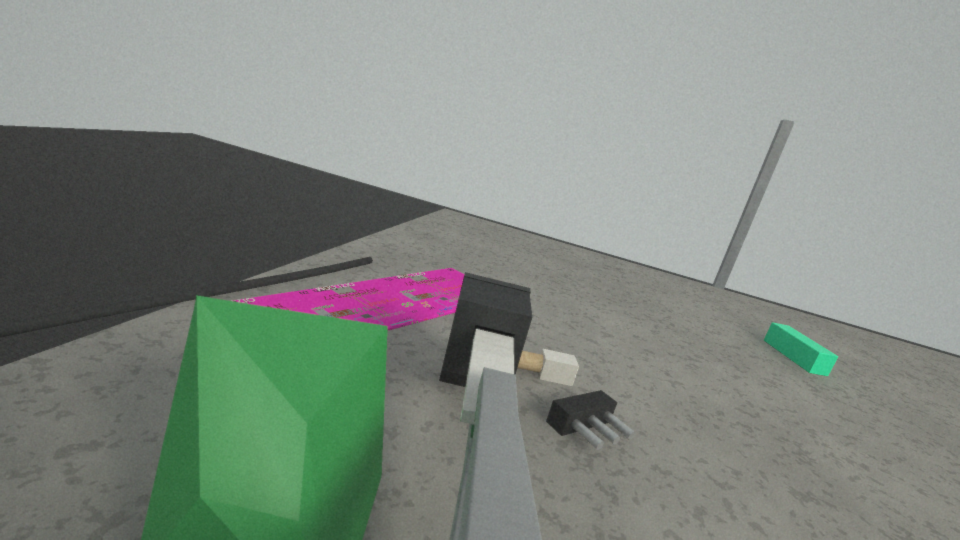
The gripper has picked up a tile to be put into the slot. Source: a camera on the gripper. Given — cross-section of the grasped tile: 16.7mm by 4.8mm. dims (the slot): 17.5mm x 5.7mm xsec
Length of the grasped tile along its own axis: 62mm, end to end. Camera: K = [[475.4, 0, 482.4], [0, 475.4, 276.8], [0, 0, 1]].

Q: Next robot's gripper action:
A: It's lined up and straight, so guide it straight in.
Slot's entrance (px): [493, 335]
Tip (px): [493, 338]
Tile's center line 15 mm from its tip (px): [492, 353]
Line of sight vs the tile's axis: 25°
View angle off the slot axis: 25°
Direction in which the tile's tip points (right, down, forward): [0.05, -0.30, 0.95]
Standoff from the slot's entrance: 2.0 mm
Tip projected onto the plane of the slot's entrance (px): [493, 336]
